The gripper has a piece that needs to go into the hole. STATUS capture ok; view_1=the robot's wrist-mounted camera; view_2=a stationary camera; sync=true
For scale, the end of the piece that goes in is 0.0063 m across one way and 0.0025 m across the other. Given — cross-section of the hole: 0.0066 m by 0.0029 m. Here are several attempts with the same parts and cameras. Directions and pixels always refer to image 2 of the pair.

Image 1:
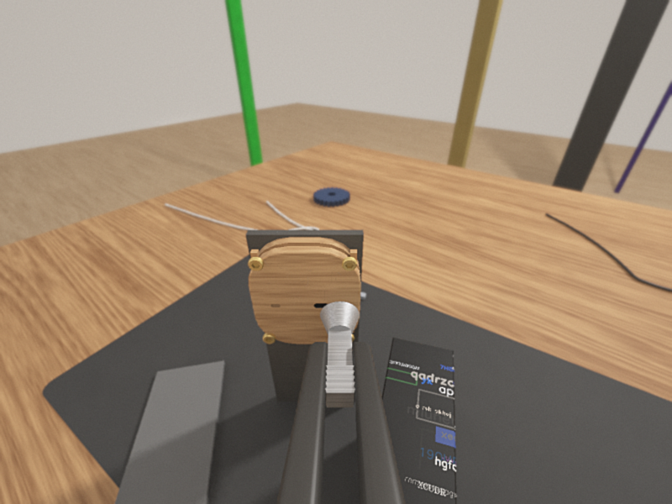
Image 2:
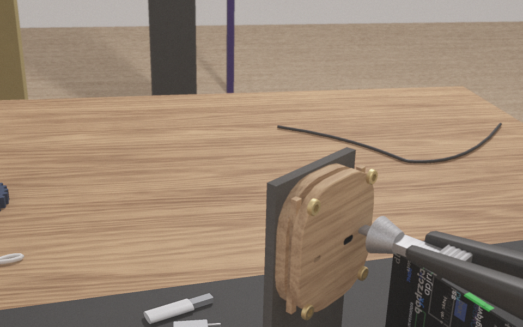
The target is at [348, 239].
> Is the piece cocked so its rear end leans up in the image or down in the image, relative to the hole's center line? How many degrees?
0°
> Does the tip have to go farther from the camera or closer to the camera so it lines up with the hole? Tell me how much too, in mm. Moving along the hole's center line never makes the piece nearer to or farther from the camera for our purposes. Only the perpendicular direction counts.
closer, 6.2 mm
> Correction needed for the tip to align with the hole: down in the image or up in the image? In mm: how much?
down, 6.5 mm
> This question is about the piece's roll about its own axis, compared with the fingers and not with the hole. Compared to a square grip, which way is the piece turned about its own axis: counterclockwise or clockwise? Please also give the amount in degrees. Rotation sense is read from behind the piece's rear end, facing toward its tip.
0°
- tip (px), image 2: [362, 228]
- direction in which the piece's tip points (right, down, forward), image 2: [-0.75, -0.27, 0.60]

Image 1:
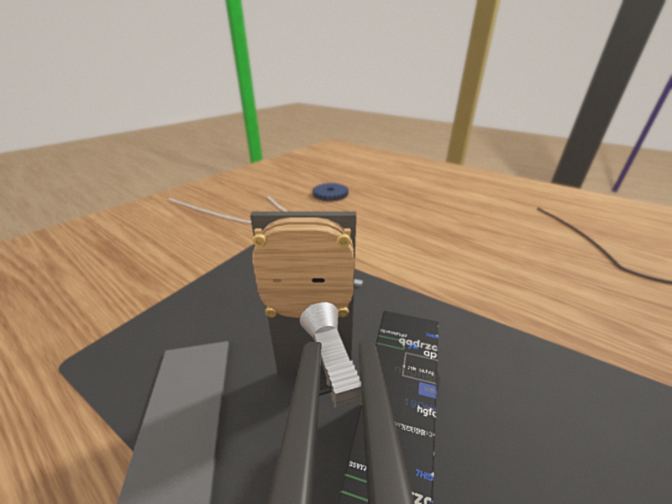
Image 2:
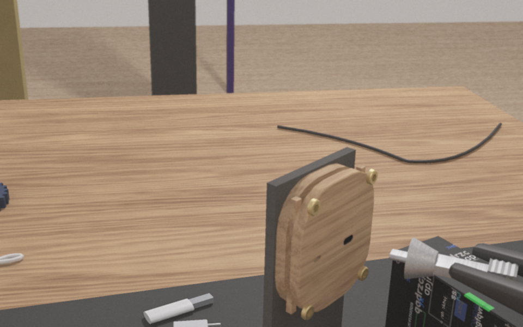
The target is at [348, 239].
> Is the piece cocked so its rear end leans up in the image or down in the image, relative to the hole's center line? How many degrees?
up, 10°
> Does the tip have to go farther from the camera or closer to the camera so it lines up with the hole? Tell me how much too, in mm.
farther, 1.1 mm
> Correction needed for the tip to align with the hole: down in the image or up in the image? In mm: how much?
down, 1.2 mm
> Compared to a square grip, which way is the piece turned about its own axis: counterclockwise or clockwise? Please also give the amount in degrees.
0°
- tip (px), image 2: [390, 253]
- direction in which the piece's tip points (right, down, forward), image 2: [-0.91, -0.17, 0.37]
